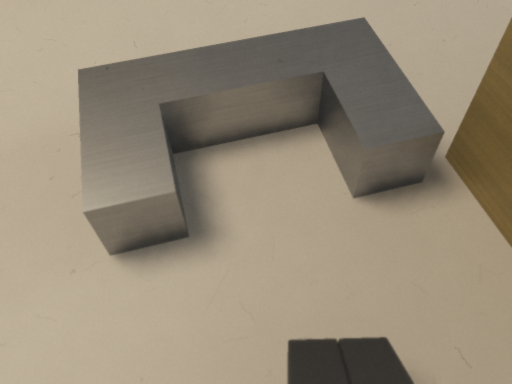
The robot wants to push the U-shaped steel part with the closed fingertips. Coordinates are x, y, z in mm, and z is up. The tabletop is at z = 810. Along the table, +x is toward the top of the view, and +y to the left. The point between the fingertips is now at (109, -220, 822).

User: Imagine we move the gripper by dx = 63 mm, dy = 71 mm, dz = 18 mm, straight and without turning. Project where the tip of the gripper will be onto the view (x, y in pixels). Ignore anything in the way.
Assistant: (42, 102)

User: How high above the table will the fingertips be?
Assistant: 30 mm

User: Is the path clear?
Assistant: No.
